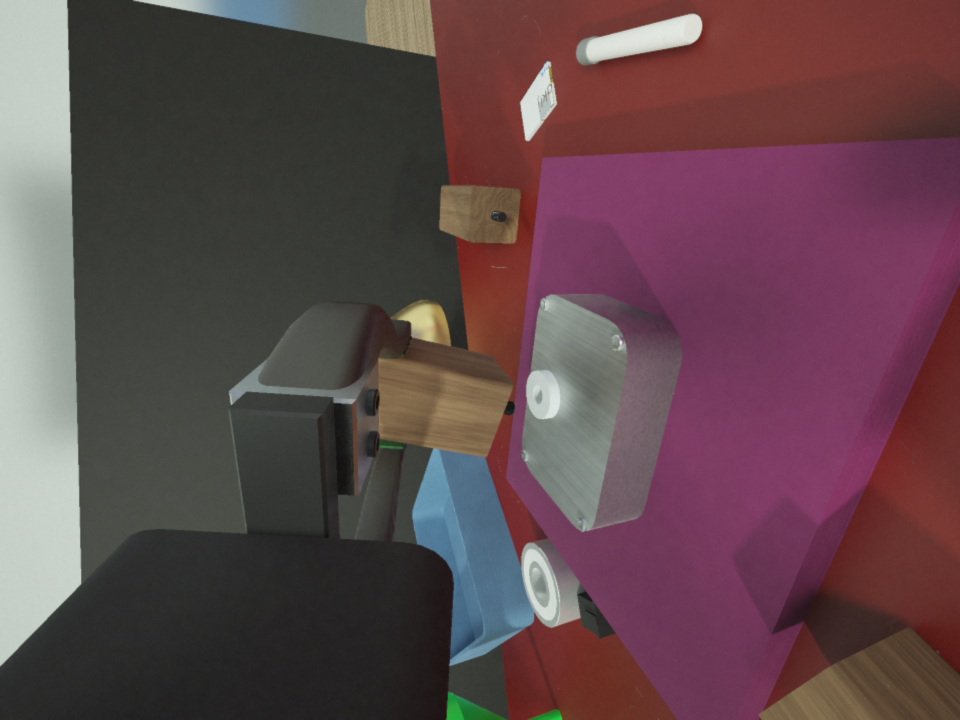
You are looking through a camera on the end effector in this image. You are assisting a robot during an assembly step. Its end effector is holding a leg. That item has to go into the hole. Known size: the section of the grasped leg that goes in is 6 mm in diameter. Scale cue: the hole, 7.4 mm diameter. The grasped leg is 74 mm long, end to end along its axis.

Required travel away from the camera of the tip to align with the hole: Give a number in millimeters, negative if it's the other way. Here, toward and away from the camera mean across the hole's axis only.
-2.9
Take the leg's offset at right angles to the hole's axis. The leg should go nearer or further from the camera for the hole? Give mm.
Nearer, 2.9 mm.
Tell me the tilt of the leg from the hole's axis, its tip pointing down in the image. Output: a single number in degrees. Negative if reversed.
17
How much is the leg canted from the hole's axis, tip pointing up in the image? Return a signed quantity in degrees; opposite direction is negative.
-17
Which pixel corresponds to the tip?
(512, 408)
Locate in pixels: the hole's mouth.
(537, 394)
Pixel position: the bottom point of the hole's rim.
(538, 403)
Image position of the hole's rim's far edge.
(533, 395)
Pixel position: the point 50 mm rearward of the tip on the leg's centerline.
(394, 384)
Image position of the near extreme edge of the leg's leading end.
(515, 408)
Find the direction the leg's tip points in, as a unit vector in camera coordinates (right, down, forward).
[0.92, 0.22, 0.34]
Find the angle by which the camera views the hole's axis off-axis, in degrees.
62 deg
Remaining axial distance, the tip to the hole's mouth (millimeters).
10.9 mm
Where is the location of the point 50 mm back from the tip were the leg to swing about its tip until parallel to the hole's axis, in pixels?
(391, 423)
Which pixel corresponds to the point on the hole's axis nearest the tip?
(514, 397)
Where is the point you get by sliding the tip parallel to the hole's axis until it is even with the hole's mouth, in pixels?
(535, 406)
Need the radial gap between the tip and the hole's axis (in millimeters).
5.4 mm
